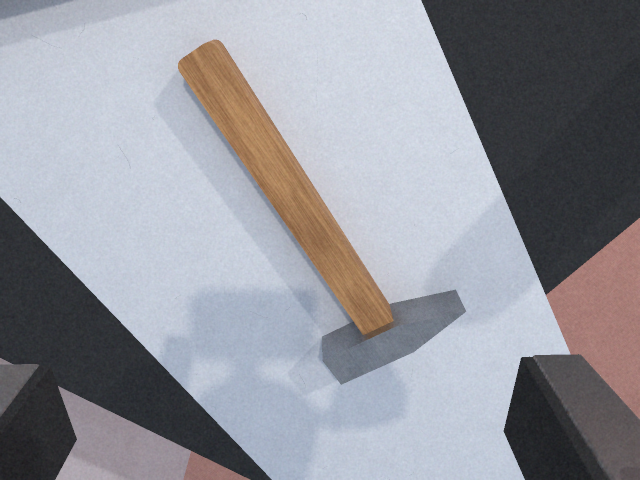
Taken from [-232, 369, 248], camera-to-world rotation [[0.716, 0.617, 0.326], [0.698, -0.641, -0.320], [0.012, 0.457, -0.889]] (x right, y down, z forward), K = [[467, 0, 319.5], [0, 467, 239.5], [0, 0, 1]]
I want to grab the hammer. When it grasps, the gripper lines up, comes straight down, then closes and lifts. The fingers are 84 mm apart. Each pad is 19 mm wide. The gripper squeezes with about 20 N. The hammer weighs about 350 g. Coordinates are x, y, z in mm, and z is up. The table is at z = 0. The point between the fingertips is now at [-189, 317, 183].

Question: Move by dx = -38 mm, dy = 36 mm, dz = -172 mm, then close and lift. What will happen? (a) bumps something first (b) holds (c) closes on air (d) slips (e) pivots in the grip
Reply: a

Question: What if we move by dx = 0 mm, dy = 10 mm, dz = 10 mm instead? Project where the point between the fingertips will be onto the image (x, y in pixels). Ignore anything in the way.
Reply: [326, 414]

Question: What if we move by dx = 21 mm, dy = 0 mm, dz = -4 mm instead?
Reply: [363, 435]
